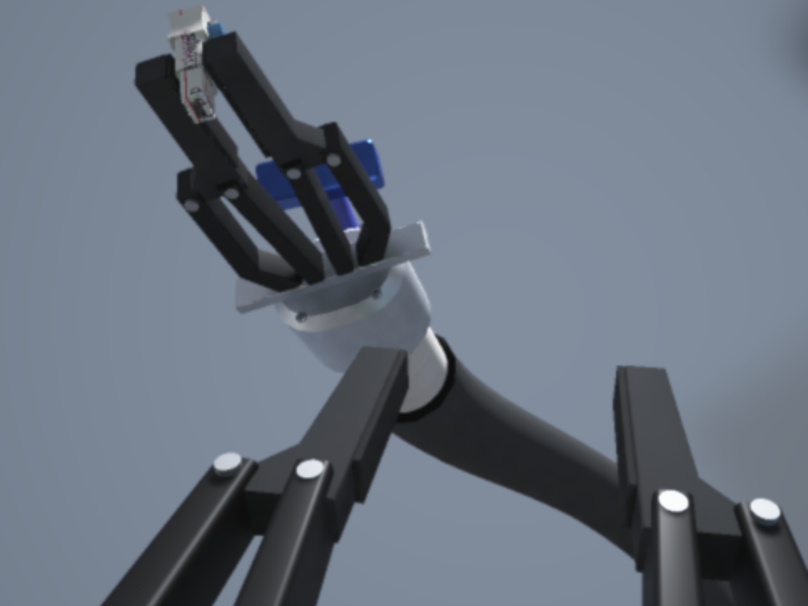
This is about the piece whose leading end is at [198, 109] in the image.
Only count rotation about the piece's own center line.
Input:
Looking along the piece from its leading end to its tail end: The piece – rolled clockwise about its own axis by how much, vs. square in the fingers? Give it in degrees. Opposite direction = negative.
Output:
6

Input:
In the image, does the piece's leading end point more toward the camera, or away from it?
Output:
toward
